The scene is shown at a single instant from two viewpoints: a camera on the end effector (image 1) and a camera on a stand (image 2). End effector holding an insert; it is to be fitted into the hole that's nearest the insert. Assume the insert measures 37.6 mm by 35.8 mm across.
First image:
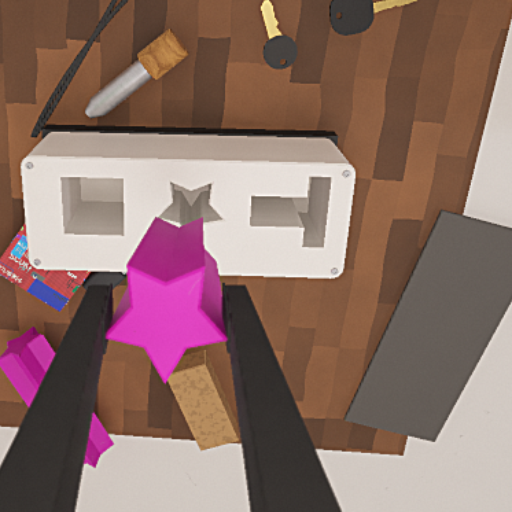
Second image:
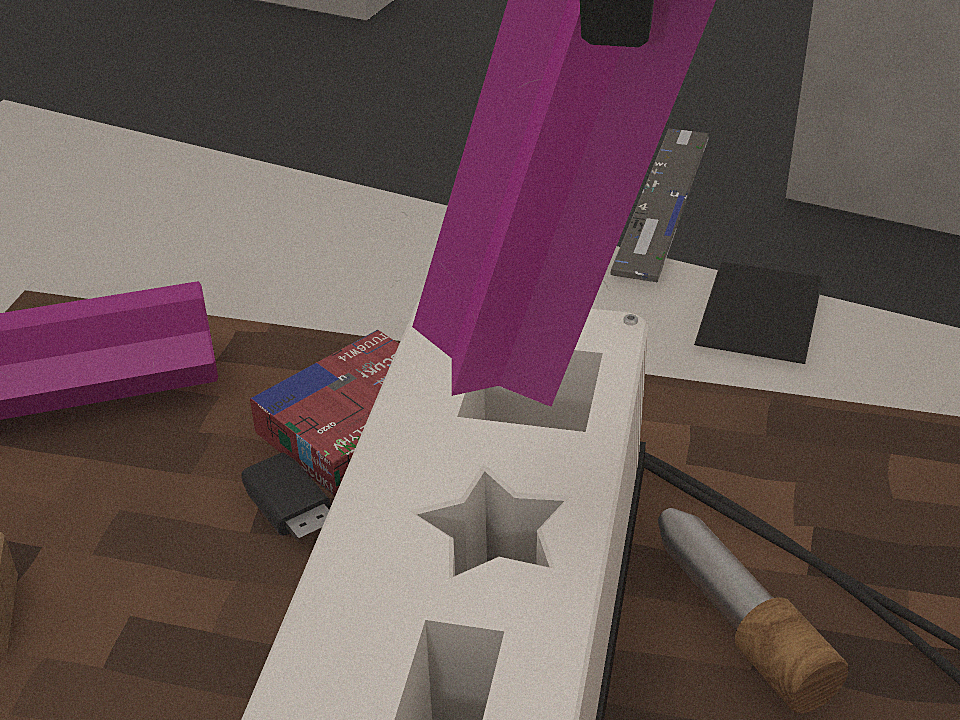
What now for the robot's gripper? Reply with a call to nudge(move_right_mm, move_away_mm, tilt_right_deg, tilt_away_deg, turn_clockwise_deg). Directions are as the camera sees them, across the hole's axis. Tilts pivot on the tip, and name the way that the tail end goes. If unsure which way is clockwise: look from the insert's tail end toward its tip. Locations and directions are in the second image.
nudge(-0.4, -5.0, -16, 3, 1)
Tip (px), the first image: (178, 248)
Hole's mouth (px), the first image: (190, 209)
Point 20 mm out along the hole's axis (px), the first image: (189, 223)
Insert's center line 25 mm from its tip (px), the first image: (176, 258)
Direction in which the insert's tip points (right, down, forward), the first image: [0.04, -0.07, 1.00]
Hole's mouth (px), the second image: (493, 522)
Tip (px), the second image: (492, 356)
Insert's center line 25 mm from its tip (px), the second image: (521, 272)
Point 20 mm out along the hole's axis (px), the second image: (492, 463)
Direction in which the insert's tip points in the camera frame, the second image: [-0.25, 0.73, 0.63]
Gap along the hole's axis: 49 mm
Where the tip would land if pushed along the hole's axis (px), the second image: (495, 508)
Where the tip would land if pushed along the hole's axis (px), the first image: (181, 210)
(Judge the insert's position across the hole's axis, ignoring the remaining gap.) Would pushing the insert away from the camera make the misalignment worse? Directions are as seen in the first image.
Yes
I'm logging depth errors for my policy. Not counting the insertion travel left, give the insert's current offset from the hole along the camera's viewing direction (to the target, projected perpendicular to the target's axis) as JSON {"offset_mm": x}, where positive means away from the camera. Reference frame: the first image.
{"offset_mm": 1}
